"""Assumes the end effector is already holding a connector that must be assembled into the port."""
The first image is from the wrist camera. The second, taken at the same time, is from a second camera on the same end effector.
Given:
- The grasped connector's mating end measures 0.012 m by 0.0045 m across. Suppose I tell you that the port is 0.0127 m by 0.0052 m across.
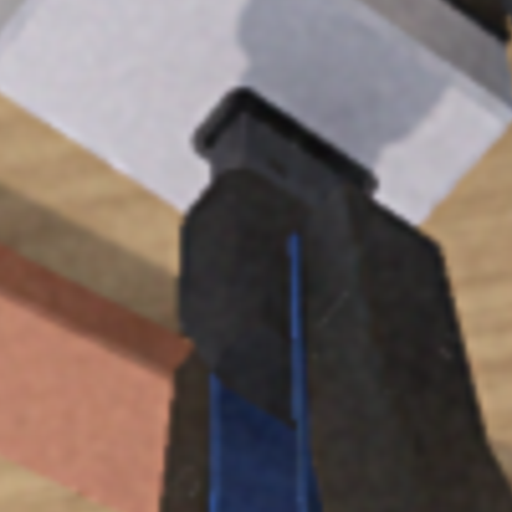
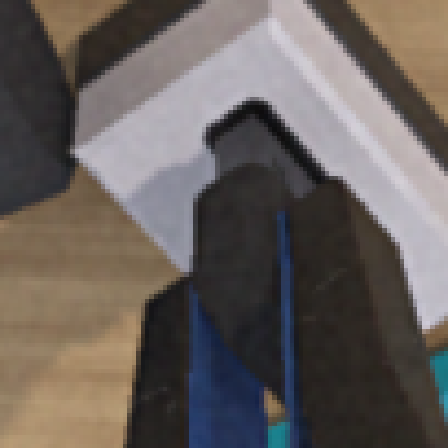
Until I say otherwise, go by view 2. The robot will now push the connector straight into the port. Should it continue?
Yes. It's lined up and straight, so guide it straight in.
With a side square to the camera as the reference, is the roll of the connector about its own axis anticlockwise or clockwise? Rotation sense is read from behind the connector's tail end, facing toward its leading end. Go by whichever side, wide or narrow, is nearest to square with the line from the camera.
Anticlockwise
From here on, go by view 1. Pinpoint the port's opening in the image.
[285, 163]
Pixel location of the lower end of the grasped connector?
[287, 171]
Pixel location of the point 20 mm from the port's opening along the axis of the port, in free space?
[288, 296]
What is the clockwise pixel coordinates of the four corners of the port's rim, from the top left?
[239, 94], [369, 183], [328, 229], [199, 142]
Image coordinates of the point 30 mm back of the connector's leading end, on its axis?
[294, 385]
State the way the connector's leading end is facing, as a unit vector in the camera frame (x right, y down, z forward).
[-0.02, -0.54, 0.84]
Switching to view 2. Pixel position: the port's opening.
[275, 169]
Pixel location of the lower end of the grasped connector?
[274, 172]
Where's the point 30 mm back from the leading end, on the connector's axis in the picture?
[283, 357]
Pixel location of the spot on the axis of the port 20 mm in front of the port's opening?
[281, 286]
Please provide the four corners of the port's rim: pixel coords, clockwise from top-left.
[210, 135], [256, 104], [339, 201], [294, 231]
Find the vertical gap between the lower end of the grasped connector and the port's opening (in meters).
0.001 m
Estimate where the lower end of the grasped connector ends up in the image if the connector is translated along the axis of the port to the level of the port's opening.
[274, 167]
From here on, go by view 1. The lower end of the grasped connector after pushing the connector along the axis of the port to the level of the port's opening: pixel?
[287, 165]
